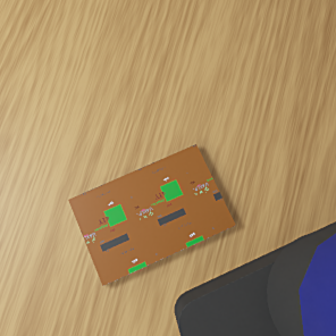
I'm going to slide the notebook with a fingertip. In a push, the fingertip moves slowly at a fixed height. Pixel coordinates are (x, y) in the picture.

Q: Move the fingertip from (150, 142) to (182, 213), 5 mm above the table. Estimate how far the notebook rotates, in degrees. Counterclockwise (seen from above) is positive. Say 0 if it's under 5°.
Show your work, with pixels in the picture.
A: In the picture, it goes mostly down.
The center of mass is at (151, 213).
The push's line passes right of the center of mass.
Pushing down, right of the center of mass, turns it clockwise.
Answer: -29
